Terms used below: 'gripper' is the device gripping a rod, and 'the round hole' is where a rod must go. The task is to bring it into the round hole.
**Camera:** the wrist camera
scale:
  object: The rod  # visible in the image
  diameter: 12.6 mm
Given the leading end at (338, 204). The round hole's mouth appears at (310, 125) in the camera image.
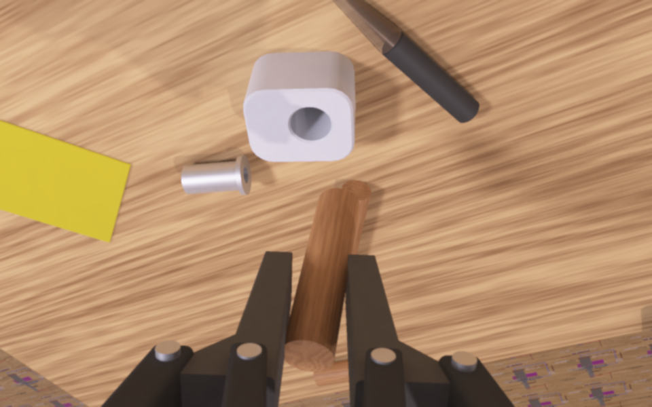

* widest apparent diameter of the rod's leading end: 42 px
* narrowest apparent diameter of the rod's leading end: 31 px
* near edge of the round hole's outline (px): (311, 108)
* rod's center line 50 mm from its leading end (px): (310, 342)
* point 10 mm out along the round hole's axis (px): (308, 143)
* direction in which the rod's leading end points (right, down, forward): [0.15, -0.66, 0.74]
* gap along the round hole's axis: 40 mm
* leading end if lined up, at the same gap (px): (301, 204)
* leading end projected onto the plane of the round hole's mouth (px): (342, 124)
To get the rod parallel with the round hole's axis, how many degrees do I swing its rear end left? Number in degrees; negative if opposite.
-5.7
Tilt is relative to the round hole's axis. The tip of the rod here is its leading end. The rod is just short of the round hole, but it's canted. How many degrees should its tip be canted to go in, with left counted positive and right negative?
+5.7°
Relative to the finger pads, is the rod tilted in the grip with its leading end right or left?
right
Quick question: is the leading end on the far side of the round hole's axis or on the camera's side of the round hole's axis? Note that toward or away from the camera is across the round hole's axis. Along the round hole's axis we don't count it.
camera's side
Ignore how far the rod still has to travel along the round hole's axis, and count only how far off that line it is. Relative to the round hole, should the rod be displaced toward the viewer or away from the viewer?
Away from the viewer
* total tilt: 6.0°
